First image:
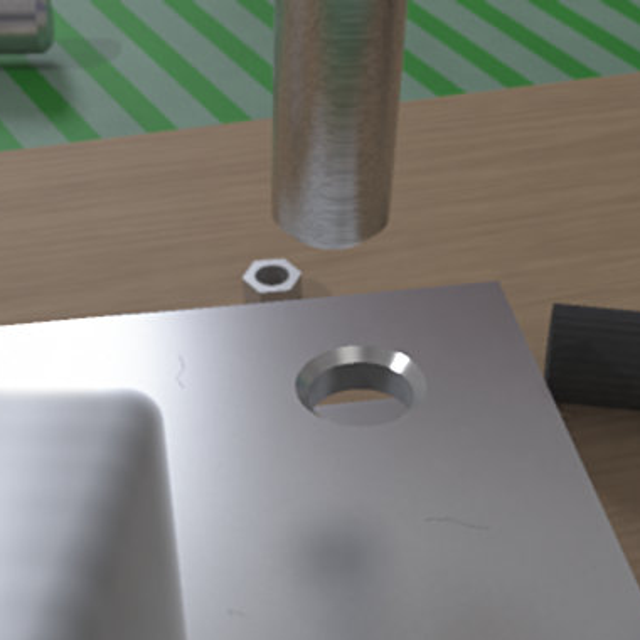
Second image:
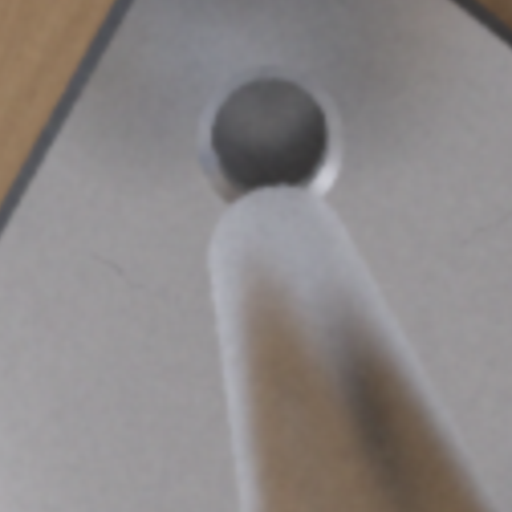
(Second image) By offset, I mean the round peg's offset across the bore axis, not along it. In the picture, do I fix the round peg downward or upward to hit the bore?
Fix it upward in the picture.
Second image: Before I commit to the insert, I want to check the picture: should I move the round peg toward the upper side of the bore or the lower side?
Move it toward the upper side in the picture.
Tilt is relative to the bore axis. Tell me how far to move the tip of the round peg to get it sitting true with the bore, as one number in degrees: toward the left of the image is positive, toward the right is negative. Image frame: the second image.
-3°
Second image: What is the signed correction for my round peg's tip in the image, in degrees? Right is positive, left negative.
3°
